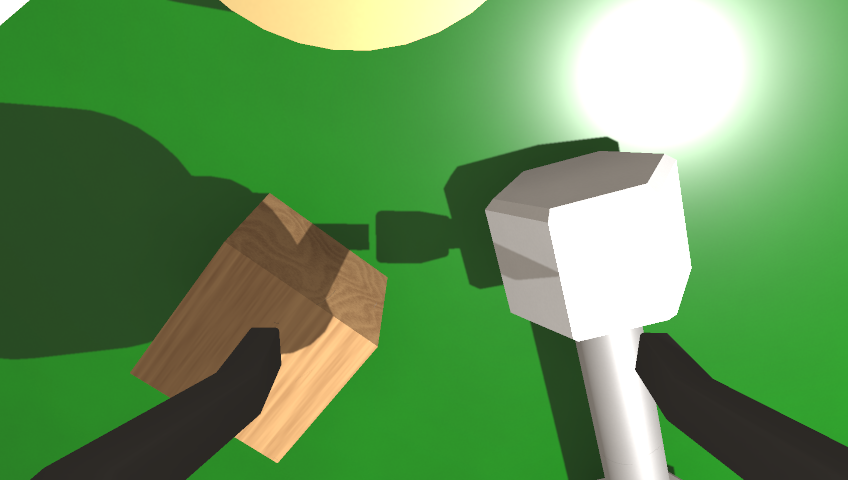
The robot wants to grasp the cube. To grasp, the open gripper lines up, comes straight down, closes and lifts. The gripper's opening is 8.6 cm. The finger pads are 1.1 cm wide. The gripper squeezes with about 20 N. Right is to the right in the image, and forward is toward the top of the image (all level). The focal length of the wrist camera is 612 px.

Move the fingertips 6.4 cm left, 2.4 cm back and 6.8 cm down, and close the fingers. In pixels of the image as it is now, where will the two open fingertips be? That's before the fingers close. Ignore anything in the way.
(148, 313) and (388, 316)

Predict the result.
It's held firmly, and lifts cleanly.
